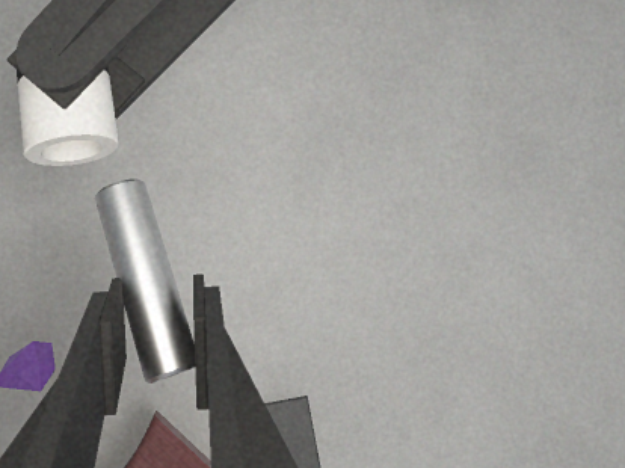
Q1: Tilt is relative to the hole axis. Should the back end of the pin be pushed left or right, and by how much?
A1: Left, 8°
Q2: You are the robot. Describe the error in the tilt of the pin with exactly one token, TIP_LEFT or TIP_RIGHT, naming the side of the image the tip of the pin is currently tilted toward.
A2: TIP_LEFT
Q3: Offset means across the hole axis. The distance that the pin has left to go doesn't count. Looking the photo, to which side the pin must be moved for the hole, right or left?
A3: Left
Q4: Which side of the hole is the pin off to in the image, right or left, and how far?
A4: Right, 9.6 mm
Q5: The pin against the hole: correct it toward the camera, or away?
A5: away
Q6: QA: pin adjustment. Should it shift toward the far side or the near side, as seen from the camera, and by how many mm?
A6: Far side, 4.8 mm
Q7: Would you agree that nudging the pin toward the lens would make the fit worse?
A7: Yes
